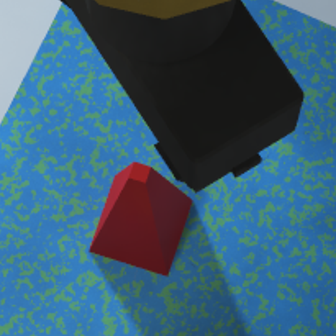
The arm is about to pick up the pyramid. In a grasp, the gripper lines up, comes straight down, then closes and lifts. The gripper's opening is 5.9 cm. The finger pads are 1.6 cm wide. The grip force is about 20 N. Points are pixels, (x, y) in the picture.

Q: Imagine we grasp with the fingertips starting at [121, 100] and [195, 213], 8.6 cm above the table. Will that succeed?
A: No.
